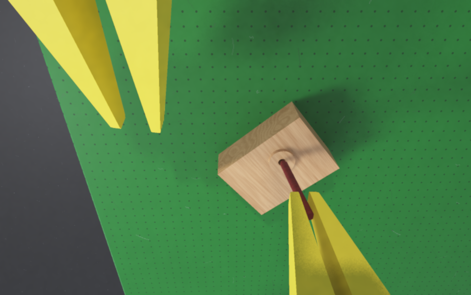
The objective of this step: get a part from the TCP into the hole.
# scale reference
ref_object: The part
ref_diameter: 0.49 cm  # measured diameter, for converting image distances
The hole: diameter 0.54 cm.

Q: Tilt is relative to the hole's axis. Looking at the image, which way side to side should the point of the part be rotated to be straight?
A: Right

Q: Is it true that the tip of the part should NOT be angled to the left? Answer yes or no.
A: yes

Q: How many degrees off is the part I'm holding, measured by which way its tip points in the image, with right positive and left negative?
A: -6°

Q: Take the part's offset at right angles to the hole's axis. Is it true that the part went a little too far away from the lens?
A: No
